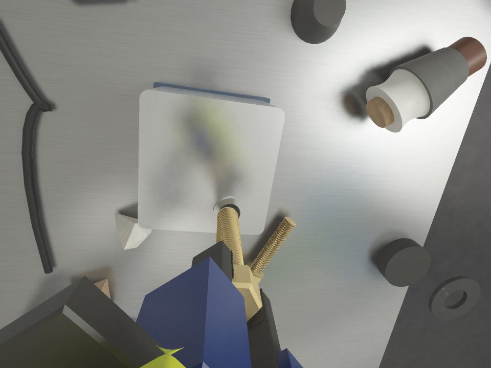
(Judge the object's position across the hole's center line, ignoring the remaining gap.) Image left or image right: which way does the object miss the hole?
Image left
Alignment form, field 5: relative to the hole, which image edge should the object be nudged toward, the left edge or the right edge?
Right edge
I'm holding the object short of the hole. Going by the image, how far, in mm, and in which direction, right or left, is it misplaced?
1.4 mm, left
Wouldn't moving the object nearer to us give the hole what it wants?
No
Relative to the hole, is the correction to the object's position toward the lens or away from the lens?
Away from the lens
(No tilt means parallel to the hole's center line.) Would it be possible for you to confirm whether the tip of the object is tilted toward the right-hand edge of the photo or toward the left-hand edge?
It is tilted toward the right-hand edge.
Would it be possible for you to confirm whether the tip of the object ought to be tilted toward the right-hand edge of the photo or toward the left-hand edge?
It ought to be tilted toward the left-hand edge.
